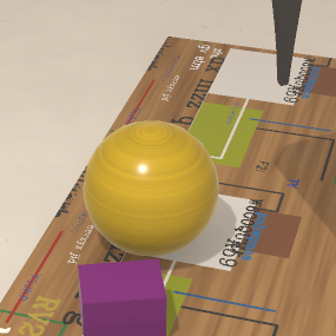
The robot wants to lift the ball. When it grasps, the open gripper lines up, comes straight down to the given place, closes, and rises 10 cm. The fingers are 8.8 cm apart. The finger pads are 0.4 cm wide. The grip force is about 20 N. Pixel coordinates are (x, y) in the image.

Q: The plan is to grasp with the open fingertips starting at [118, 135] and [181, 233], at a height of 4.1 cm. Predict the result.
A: It's held firmly, and lifts cleanly.
